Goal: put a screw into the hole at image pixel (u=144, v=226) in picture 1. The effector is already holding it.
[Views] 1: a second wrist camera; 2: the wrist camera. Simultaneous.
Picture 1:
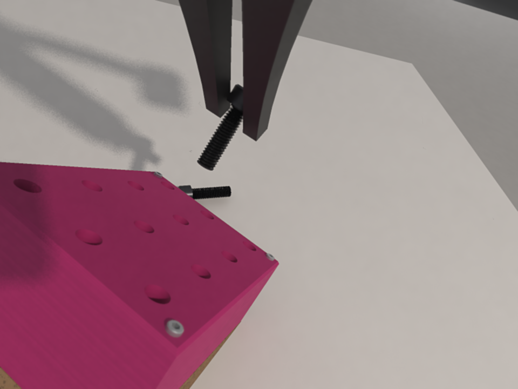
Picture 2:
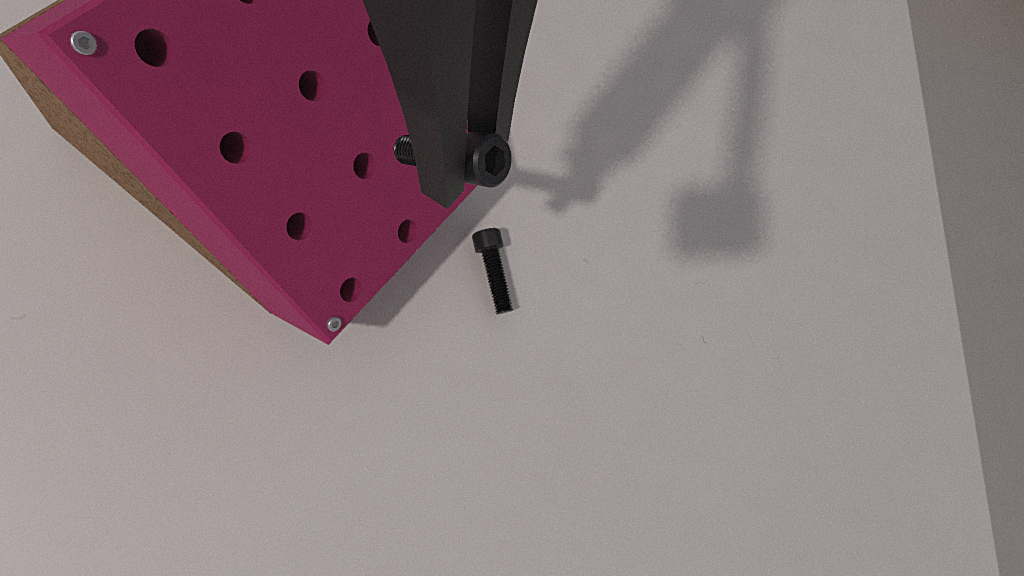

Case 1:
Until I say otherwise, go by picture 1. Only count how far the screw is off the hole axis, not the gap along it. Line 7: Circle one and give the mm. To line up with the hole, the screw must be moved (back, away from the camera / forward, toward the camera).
Forward, toward the camera, 16 mm
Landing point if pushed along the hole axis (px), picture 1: (170, 223)
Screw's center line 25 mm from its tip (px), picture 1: (236, 114)
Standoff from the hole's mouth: 29 mm
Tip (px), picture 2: (405, 149)
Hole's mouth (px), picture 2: (312, 85)
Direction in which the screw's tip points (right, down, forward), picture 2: [-0.71, -0.23, 0.67]
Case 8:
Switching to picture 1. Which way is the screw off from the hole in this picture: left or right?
right
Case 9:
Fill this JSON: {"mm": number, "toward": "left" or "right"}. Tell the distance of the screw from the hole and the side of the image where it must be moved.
{"mm": 8, "toward": "left"}
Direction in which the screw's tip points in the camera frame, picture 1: [-0.54, 0.82, 0.20]
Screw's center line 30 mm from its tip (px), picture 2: (479, 159)
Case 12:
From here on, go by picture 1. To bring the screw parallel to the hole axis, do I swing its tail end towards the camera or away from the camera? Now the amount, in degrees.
Away, 2°
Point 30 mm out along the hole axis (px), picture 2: (374, 88)
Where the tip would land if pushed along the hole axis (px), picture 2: (345, 141)
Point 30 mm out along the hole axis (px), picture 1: (182, 160)
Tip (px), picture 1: (204, 165)
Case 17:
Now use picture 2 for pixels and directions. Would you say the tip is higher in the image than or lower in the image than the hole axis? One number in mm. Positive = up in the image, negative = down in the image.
-15
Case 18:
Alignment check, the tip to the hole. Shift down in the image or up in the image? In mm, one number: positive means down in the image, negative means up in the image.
-15
